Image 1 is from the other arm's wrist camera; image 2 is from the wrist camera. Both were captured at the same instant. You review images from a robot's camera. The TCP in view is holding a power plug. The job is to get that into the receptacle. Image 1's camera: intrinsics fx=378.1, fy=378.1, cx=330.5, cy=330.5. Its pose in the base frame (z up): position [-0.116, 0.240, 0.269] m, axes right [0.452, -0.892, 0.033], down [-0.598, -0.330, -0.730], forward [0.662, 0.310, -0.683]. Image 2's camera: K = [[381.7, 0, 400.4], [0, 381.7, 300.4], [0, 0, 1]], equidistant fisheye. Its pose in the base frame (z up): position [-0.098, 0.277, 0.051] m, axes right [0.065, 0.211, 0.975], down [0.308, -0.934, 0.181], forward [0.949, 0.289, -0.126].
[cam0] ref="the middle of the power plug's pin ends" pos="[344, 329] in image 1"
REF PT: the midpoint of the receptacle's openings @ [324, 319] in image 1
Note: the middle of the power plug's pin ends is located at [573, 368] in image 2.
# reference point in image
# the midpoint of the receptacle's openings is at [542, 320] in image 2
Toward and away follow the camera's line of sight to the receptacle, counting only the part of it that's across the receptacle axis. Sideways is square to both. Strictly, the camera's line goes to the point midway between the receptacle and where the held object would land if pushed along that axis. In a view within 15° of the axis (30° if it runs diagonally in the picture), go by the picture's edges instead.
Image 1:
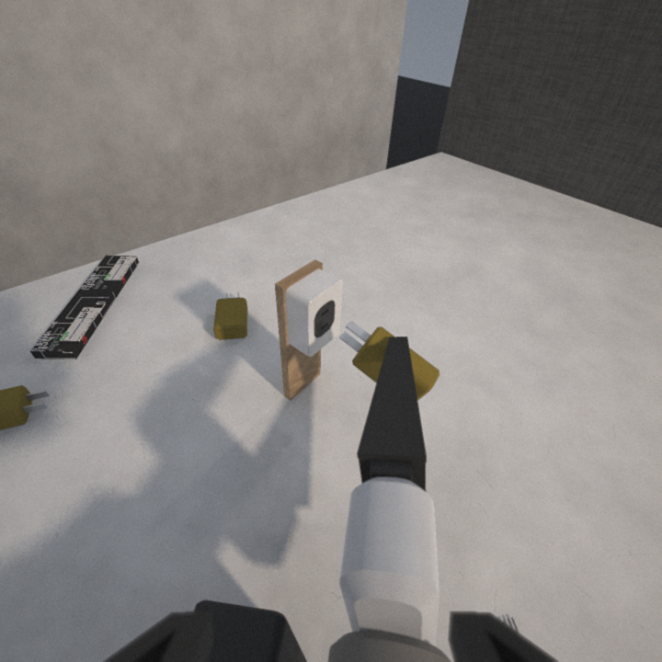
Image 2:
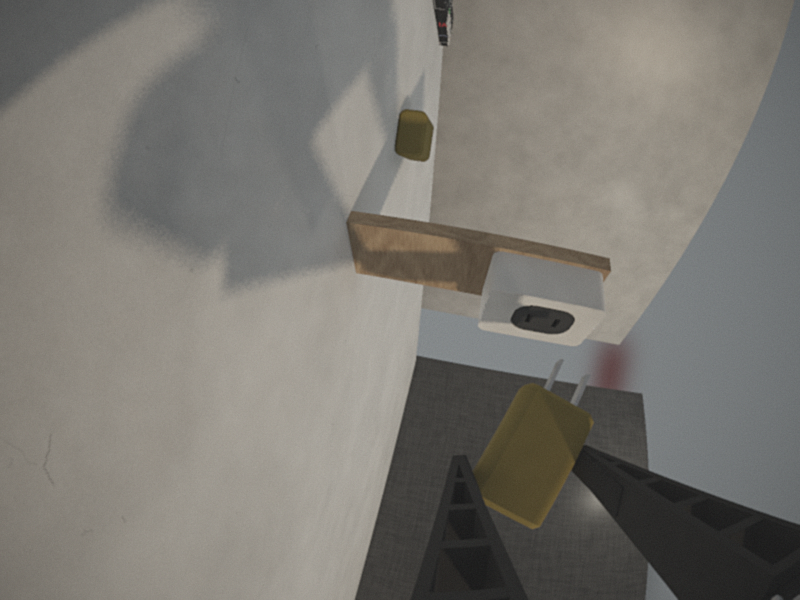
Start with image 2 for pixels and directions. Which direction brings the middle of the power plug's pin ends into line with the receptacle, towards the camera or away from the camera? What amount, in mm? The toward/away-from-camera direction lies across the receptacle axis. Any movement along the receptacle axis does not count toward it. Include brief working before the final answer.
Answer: Image 2: tip at [573, 368], receptacle at [542, 320]
Image 1: tip at [344, 329], receptacle at [324, 319]
Let g be the gap along the axis, d the offset away from image 2's camera, and s the offset to the right in image 2
s ≈ 14.1 mm
In image 2 it looks 18.4 mm out along the axis: 0.87 g + 0.49 d - 0.02 s = 18.4
In image 1 it looks -1.1 mm across the axis (down is positive): -0.93 d - 0.38 s = -1.1
Solving: g = 24.1 mm, d = -4.6 mm
=> Away, 4.6 mm

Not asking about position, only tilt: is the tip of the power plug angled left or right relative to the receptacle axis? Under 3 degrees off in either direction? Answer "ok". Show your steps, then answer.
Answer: Tip at [573, 368]
50 mm back along its center line: [515, 481]
If it were straight, that would be at [563, 494]
The difference has a component of 49.3 px left
At about 2.7 px/mm, that's 49.3 / 2.7 = 18.3 mm
Its tail end leans asin(18.3 / 50) = 21° that way, so its tip points right
=> Right

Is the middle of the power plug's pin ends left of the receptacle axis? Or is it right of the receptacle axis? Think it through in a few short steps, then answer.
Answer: Tip at [573, 368], receptacle at [542, 320]
Gap along the axis ≈ 24.1 mm
Pushed straight in, it lands at [573, 315]
Its miss has a component of 31.4 px right
Scale that way ≈ 2.24 px/mm
Offset = 31.4 / 2.24 = 14.0 mm
=> Right
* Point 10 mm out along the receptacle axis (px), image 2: [541, 341]
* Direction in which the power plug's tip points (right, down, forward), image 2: [0.54, -0.79, 0.31]
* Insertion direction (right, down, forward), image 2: [0.22, -0.84, 0.49]
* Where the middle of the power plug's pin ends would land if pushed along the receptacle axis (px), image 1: [316, 312]

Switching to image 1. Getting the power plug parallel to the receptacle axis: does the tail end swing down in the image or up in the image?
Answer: Up

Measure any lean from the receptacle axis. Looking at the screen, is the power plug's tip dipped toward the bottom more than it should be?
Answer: No
